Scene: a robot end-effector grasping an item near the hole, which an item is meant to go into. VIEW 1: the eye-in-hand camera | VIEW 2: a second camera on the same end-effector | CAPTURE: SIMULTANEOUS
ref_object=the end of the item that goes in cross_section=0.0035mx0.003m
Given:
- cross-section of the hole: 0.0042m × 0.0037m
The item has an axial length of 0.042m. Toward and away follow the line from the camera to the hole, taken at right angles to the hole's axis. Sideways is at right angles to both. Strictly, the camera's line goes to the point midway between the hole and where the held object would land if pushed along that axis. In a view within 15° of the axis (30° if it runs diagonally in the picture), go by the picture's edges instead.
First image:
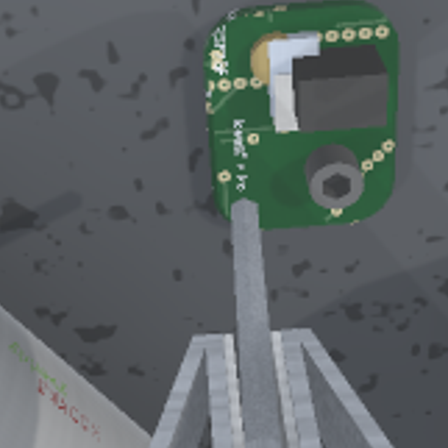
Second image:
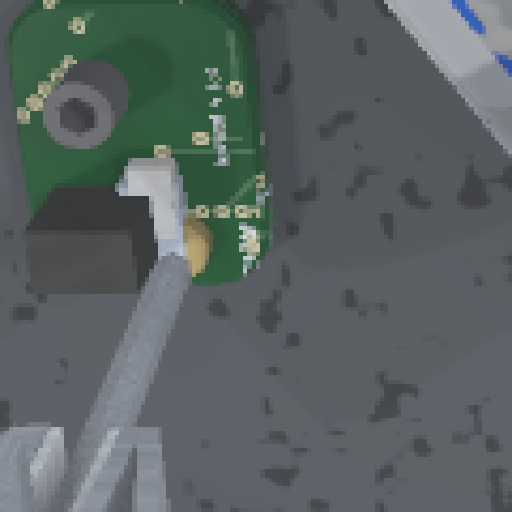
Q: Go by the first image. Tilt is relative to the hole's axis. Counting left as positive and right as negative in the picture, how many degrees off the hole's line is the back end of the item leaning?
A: 2°
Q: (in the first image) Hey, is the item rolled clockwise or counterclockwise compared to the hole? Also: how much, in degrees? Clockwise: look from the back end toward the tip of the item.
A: Hard to tell from this view: somewhere between 16 degrees clockwise and 14 degrees counterclockwise. I'd look again from closer, or from another side.
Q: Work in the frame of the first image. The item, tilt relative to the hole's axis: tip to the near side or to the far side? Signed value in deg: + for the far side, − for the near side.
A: +2
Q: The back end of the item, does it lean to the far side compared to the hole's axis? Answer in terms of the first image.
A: no
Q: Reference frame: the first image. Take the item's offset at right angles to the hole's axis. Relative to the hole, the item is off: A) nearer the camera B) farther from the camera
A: A
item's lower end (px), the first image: (244, 209)
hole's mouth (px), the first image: (336, 186)
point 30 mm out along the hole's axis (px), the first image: (380, 333)
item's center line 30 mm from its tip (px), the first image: (257, 383)
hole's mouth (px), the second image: (77, 116)
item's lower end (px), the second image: (174, 266)
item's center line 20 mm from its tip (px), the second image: (112, 418)
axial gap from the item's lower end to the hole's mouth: 15 mm
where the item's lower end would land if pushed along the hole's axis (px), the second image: (216, 181)
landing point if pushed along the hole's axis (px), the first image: (235, 146)
